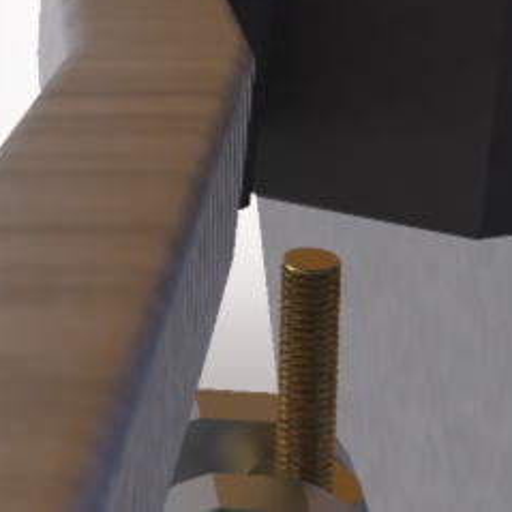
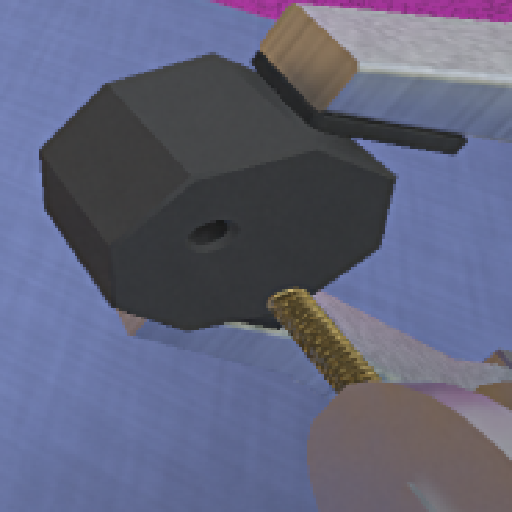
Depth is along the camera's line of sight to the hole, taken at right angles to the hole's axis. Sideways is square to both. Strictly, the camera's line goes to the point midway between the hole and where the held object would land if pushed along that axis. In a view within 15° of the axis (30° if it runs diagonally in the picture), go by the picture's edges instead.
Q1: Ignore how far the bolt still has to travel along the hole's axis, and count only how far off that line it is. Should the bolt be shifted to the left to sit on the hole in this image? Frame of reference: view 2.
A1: Yes
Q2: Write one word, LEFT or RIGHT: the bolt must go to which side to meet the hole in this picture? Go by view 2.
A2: LEFT
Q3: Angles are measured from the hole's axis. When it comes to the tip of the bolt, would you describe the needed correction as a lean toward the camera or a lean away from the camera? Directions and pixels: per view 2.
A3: Away
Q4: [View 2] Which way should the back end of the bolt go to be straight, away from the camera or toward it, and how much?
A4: Toward the camera, 2 degrees.
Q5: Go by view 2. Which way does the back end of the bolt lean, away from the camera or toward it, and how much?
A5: Away from the camera, 2 degrees.
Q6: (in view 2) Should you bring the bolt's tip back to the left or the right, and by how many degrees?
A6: The left, 2°
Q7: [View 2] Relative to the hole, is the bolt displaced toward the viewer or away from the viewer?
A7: Toward the viewer
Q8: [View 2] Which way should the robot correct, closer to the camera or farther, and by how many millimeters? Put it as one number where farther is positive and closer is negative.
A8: +2.0 mm
